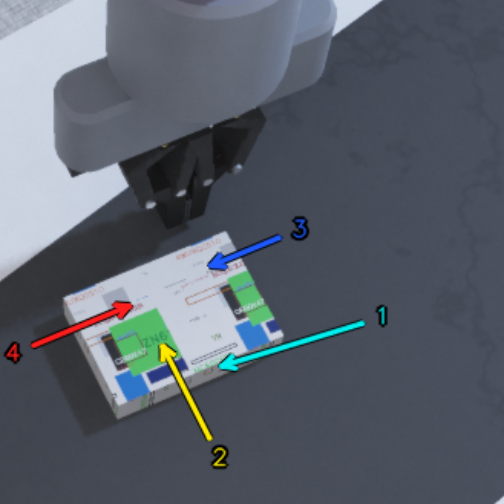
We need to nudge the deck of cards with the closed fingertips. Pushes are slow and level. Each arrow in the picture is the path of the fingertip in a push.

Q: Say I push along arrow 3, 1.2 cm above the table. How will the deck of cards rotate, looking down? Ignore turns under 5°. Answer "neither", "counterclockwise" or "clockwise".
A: counterclockwise

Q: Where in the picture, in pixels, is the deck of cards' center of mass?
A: (172, 324)

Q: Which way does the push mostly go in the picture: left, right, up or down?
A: left

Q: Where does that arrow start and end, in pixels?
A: From (279, 237) to (211, 265)
